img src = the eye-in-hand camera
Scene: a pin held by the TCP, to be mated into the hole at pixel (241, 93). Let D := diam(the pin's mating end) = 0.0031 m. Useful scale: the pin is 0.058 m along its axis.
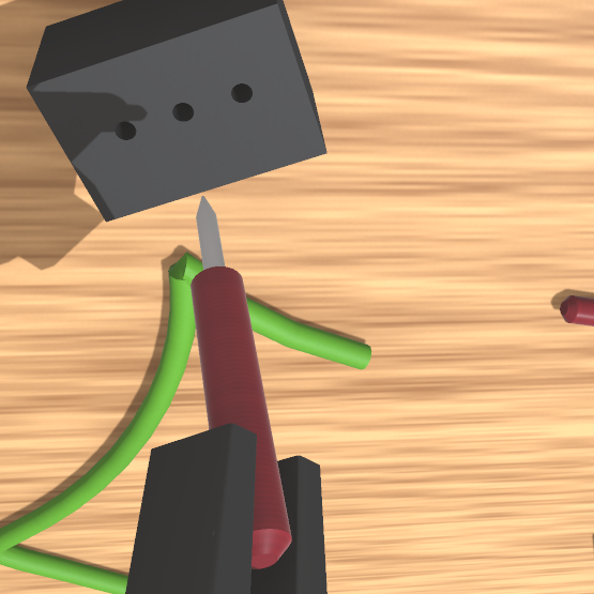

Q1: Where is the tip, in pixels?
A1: [203, 196]

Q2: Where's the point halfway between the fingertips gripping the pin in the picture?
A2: [237, 457]

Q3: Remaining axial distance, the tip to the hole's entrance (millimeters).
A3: 21.3 mm

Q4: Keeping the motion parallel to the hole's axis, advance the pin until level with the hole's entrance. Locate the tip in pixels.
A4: [201, 125]

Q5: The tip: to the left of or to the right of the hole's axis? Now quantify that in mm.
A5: Left, 7.1 mm

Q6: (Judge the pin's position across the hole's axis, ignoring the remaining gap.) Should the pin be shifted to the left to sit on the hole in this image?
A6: No

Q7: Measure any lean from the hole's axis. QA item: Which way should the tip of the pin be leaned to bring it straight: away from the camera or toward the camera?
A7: The tip should be leaned 6° away from the camera.

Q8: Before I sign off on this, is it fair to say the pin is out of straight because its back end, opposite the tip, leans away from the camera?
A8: Yes

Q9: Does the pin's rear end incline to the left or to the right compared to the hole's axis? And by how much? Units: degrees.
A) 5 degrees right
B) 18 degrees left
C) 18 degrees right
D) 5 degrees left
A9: A

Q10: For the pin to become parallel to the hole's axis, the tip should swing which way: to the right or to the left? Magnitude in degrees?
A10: Right, 5 degrees

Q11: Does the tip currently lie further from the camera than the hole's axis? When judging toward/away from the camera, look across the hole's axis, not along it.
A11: Yes

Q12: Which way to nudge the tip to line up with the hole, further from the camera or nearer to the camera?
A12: Nearer
